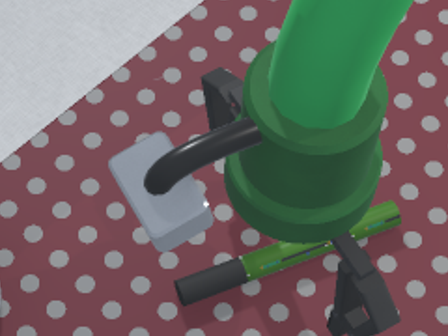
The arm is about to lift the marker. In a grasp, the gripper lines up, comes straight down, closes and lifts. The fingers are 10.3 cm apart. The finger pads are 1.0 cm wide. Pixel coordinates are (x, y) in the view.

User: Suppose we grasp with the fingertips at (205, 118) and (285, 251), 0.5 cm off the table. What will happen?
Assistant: A finger hits the marker on the way in.
